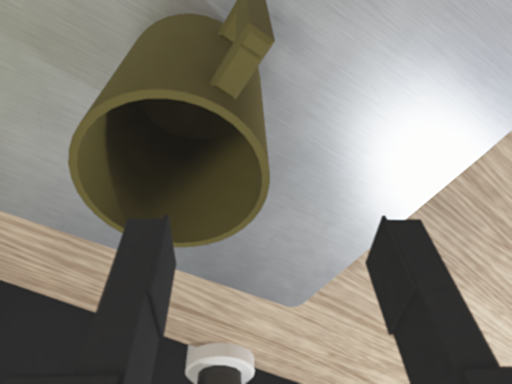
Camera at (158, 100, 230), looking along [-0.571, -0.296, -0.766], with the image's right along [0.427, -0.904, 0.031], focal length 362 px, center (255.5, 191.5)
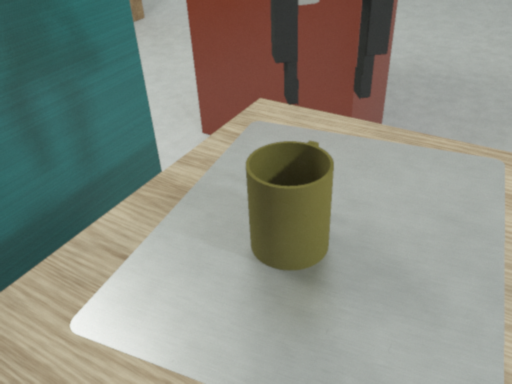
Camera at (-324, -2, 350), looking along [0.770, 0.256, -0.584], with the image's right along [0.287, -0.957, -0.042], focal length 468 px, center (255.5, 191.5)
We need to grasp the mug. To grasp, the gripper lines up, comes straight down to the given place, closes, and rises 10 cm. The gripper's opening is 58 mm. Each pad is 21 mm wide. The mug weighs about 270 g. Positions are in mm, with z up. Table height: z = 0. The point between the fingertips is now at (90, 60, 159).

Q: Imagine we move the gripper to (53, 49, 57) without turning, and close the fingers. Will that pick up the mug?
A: Yes

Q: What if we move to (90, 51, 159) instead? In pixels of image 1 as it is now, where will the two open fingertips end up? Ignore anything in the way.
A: (204, 249) and (398, 248)

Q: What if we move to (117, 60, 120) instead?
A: (214, 98) and (388, 101)

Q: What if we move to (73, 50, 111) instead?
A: (200, 187) and (335, 188)

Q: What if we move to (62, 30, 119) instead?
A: (234, 231) and (364, 231)

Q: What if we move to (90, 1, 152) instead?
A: (341, 270) and (501, 269)
